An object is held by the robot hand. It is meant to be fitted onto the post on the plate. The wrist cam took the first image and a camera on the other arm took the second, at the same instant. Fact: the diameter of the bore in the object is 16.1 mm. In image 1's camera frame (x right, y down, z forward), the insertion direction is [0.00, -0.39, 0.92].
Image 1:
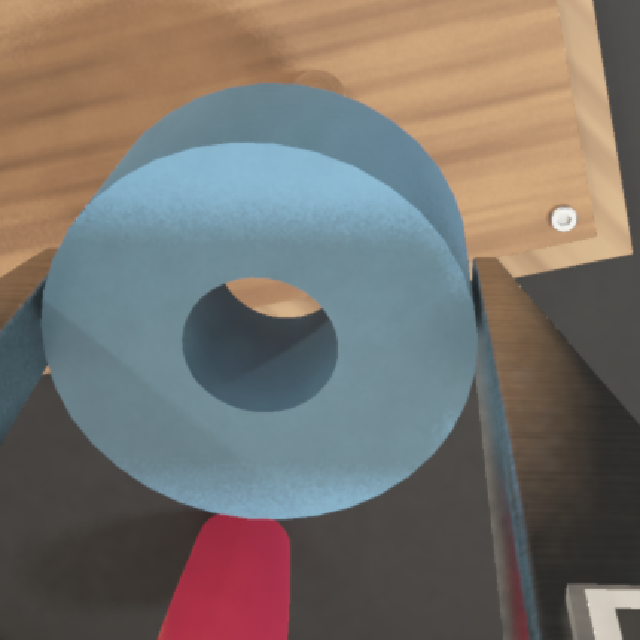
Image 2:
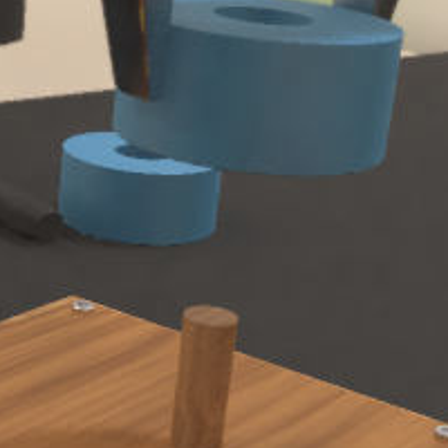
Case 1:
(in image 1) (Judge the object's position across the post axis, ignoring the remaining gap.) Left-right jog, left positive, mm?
1.3 mm
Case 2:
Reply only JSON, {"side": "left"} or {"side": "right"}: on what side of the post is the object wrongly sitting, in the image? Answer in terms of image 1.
{"side": "right"}
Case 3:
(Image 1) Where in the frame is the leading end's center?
(283, 259)
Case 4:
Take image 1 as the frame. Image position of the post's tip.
(304, 145)
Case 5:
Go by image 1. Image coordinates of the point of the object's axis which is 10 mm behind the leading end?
(272, 299)
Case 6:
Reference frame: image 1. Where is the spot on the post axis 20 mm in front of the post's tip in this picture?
(289, 197)
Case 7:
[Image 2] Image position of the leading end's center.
(248, 139)
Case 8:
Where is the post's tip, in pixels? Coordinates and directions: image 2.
(211, 315)
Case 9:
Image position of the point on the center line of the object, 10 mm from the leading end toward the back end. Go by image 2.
(255, 78)
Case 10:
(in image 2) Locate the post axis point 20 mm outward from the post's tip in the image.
(224, 204)
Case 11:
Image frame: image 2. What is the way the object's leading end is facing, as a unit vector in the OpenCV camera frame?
[-0.09, 0.92, 0.39]
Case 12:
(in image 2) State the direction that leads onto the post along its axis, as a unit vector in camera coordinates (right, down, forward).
[-0.10, 0.92, 0.39]
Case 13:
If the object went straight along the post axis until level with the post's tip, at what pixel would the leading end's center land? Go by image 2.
(225, 321)
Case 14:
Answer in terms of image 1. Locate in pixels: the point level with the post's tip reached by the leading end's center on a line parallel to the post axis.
(307, 164)
